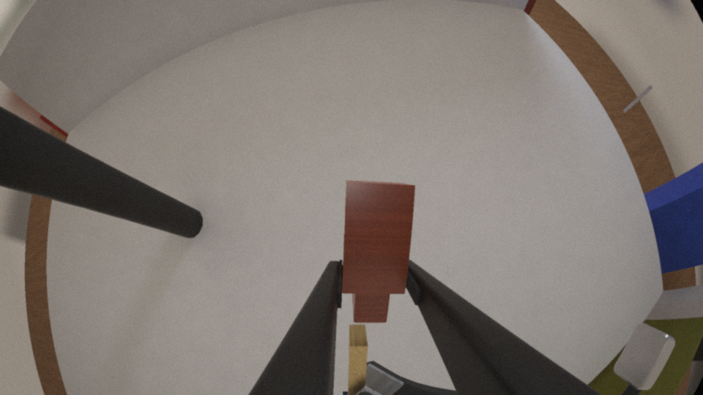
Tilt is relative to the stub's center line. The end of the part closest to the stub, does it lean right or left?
It leans left.
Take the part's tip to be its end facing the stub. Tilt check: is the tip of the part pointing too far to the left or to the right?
left
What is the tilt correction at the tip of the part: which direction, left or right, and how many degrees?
Right, 1.9°
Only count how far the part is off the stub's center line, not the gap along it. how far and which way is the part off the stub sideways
3 mm right
